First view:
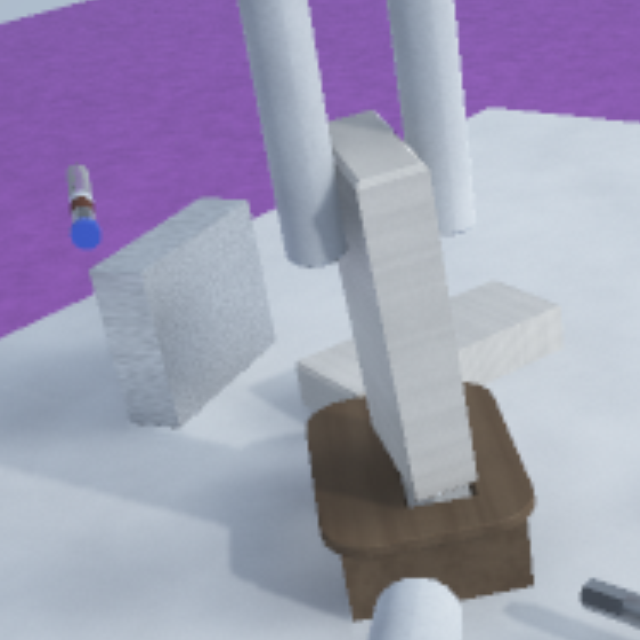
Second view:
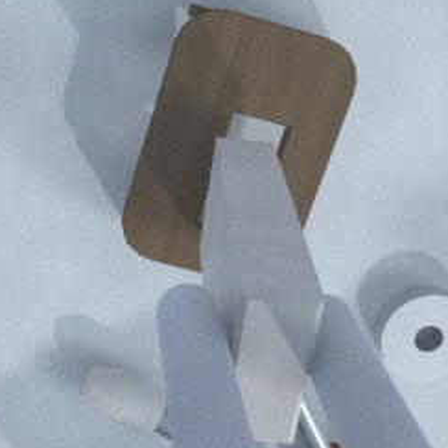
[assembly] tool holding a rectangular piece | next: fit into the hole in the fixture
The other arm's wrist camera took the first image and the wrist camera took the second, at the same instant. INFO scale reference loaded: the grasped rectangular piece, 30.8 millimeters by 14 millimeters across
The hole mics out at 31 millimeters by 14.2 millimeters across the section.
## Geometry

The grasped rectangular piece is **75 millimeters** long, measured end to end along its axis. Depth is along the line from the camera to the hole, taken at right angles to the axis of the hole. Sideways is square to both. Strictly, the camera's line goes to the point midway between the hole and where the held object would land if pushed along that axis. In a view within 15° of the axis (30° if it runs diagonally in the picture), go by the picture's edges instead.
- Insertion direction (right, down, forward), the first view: [0.09, 0.86, 0.50]
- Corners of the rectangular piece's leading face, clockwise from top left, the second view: (220, 140), (267, 145), (249, 246), (204, 242)
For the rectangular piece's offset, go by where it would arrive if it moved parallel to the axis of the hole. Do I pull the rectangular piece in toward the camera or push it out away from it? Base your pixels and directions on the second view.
Pull it in toward the camera, 2 mm.
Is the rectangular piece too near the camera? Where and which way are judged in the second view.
No
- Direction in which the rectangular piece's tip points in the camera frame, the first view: [0.10, 0.79, 0.61]
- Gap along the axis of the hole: 5 mm
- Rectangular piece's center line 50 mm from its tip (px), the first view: (387, 259)
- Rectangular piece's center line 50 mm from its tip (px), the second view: (254, 298)
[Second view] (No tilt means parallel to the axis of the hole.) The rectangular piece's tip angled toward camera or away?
toward
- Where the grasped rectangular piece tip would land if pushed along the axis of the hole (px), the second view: (232, 189)
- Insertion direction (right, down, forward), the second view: [-0.01, -0.29, 0.96]
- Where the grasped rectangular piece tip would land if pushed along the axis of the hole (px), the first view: (426, 473)
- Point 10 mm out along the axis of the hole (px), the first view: (425, 426)
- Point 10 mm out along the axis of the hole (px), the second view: (249, 189)
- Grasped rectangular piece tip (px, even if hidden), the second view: (235, 194)
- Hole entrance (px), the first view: (430, 464)
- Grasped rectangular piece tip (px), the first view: (424, 456)
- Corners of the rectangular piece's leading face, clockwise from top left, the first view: (379, 430), (426, 415), (471, 483), (421, 500)
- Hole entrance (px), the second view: (242, 177)
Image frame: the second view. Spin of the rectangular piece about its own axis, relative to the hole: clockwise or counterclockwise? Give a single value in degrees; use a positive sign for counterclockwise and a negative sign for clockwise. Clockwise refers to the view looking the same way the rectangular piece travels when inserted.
11
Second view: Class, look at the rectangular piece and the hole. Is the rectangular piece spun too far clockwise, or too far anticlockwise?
anticlockwise
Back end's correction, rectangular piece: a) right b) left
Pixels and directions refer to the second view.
a
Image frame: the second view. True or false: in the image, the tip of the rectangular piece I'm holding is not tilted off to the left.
True
